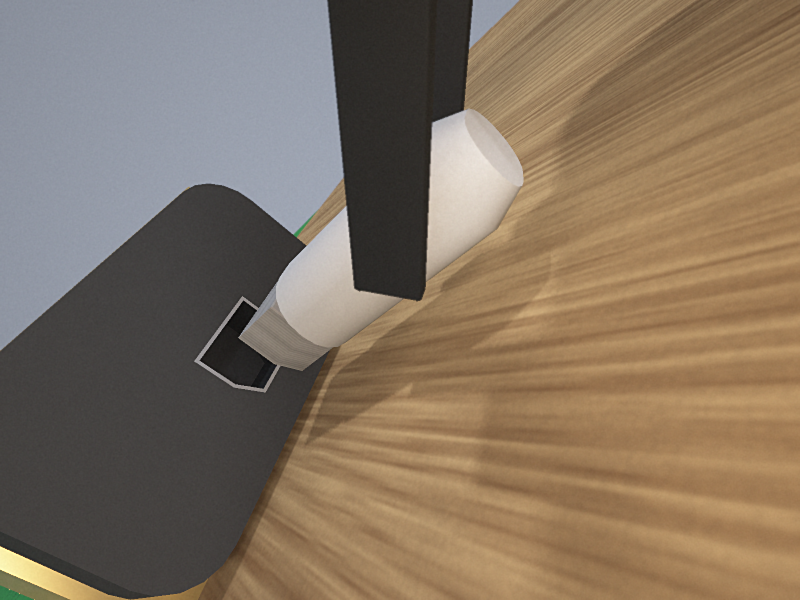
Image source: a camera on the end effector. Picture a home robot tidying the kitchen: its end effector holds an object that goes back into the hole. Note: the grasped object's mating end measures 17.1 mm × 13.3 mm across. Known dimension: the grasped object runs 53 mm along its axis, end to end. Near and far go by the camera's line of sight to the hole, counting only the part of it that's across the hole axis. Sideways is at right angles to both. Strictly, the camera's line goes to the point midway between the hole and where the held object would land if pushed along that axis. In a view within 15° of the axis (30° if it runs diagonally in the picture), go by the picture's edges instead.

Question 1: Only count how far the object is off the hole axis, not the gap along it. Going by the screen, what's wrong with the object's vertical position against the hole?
It's low
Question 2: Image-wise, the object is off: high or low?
Low
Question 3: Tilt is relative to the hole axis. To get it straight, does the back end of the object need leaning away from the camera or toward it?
Toward the camera
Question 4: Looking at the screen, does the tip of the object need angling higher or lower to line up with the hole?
Higher
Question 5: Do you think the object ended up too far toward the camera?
No
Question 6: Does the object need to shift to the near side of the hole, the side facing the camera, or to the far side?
near
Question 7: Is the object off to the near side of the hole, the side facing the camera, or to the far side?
far
